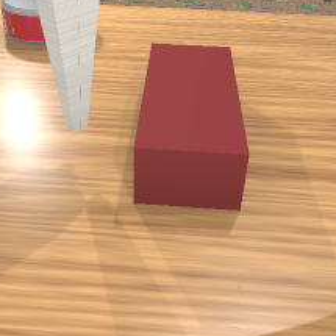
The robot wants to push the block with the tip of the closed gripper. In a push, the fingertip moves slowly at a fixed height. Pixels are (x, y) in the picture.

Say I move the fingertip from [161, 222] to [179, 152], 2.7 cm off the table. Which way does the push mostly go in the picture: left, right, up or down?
up

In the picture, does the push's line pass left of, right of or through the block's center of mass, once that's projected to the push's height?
Through it

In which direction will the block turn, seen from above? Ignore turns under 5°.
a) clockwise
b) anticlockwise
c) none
c
